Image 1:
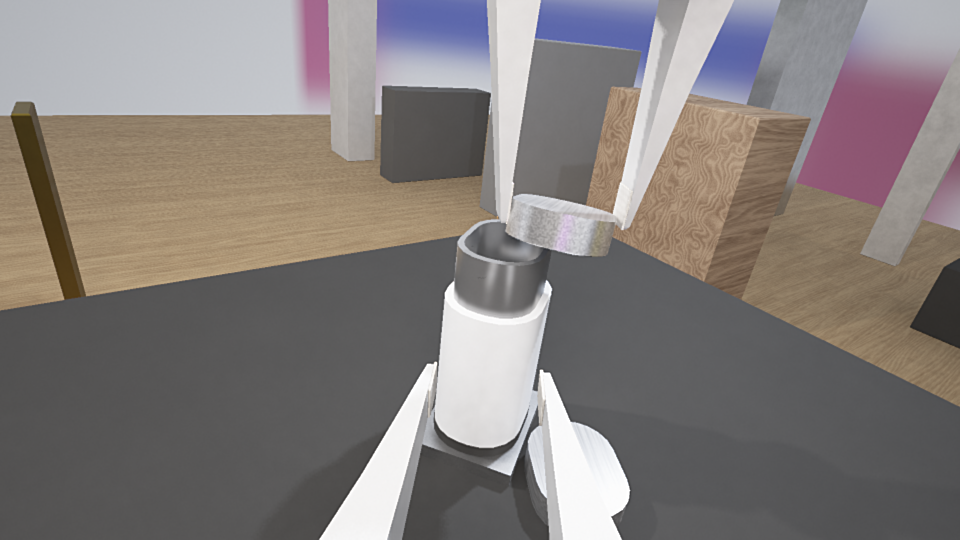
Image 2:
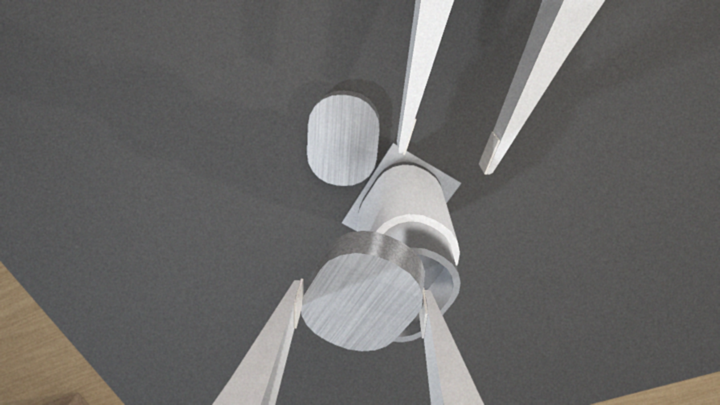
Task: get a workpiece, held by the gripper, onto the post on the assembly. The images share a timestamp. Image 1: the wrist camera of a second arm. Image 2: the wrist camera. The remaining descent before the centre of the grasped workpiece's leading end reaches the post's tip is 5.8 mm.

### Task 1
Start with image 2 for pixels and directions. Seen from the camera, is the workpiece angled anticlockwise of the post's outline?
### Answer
Yes
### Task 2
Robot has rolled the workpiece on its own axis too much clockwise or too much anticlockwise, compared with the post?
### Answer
anticlockwise
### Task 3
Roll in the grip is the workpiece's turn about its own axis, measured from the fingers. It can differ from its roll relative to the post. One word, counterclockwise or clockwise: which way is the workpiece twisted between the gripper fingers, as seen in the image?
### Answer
clockwise
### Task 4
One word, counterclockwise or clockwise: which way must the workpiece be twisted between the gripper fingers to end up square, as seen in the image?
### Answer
counterclockwise
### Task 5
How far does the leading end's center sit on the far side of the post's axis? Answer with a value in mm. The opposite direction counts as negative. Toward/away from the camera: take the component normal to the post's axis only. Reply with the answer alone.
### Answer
-11.6
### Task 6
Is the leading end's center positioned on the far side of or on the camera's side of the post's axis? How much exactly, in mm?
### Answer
camera's side, 11.6 mm
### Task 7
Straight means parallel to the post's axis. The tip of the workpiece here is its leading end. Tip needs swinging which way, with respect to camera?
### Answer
Away from the camera.
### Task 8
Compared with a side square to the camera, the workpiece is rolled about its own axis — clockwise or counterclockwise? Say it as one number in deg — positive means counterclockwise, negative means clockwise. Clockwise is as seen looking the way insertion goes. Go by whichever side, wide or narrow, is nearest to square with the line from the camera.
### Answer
-17
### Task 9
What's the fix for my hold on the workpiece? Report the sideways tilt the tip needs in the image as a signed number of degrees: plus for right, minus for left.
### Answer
-8°
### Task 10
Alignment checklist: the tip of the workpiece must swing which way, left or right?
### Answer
left
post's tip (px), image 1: (507, 240)
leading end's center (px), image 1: (557, 239)
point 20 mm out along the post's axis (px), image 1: (514, 194)
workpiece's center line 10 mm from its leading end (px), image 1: (563, 214)
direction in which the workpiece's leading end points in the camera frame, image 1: [-0.20, 0.95, 0.25]
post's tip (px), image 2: (406, 297)
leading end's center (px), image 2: (364, 281)
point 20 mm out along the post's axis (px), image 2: (408, 329)
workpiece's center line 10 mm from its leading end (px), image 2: (360, 300)
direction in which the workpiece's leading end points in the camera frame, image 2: [0.18, -0.55, 0.81]
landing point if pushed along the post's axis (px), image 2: (365, 273)
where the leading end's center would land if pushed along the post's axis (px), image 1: (555, 252)
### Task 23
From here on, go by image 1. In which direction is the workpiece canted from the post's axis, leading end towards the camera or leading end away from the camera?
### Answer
towards
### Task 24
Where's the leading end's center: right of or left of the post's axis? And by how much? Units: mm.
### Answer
right, 20.1 mm
